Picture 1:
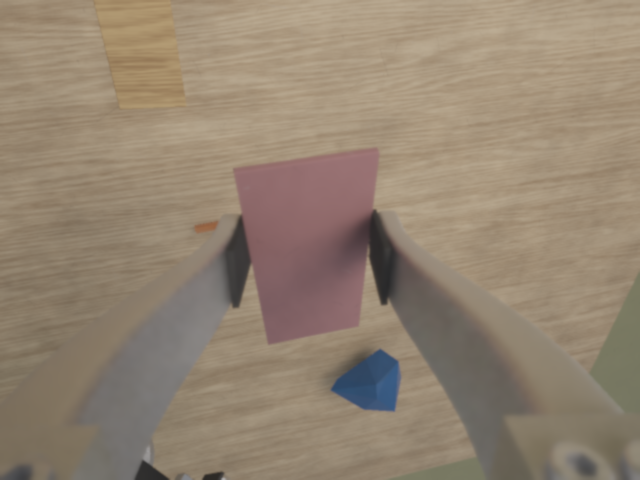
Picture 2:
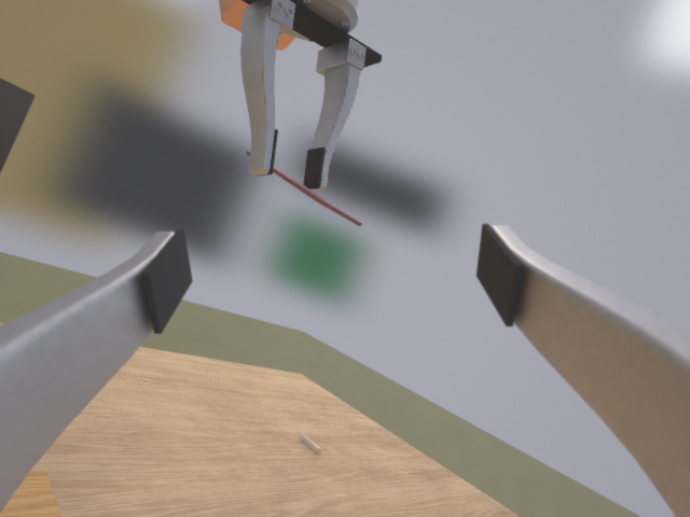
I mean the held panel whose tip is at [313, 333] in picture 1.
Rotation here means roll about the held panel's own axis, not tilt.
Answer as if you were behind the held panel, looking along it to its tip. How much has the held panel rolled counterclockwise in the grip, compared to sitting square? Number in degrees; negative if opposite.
12

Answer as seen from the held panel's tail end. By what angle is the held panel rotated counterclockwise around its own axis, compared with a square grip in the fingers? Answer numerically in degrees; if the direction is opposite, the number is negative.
12

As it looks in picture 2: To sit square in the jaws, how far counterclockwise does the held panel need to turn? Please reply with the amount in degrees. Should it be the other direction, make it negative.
12

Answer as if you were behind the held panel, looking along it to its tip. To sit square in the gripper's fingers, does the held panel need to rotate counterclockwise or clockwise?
Clockwise

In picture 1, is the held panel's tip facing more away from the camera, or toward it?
Away
